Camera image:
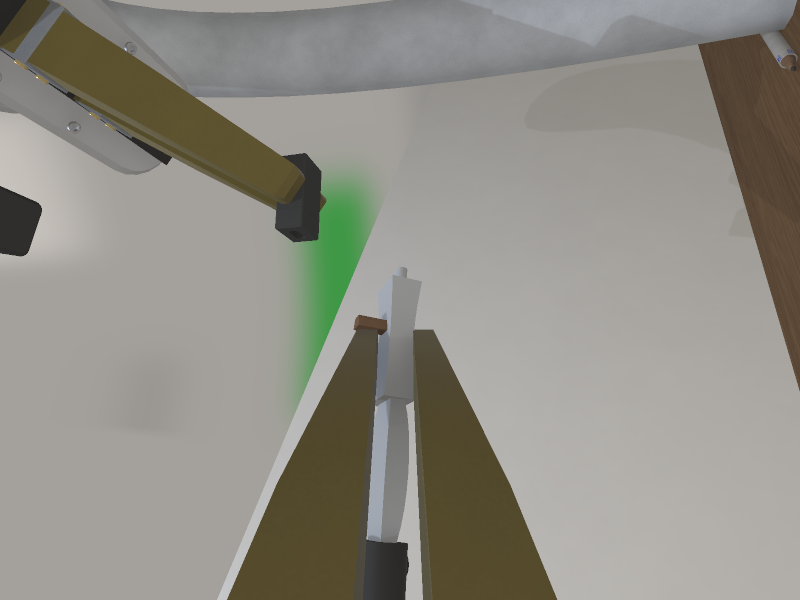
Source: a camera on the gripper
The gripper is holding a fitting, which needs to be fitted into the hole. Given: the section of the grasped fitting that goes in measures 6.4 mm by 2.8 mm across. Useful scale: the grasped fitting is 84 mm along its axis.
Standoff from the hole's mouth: 12 mm
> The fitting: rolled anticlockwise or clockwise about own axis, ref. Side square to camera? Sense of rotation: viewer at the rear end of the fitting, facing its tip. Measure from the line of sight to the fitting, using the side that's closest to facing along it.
Clockwise
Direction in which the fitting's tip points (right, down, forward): [0.06, -0.91, 0.41]
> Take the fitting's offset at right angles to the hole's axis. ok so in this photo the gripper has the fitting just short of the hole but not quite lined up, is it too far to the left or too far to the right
too far to the right
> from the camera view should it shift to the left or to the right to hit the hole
to the left
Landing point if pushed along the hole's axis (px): (400, 232)
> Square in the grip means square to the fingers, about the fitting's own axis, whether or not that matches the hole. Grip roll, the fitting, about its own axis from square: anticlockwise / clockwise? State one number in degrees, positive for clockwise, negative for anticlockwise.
+20
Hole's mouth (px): (297, 234)
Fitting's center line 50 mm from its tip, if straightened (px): (399, 446)
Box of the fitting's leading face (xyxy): [393, 266, 407, 276]
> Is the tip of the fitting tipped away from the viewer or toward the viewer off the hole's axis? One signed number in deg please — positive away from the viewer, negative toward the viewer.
+11
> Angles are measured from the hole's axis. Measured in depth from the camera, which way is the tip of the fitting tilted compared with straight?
Away from the camera
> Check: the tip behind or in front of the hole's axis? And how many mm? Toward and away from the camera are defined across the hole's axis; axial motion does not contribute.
In front, 6 mm
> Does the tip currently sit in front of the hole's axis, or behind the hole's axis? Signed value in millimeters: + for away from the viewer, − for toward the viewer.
-6
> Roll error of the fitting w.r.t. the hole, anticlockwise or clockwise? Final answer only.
Clockwise
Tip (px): (400, 271)
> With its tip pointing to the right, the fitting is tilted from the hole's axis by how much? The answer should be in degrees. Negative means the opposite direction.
+4
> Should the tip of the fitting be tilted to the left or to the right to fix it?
The tip should be tilted to the left.
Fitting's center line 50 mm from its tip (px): (388, 444)
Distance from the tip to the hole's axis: 32 mm
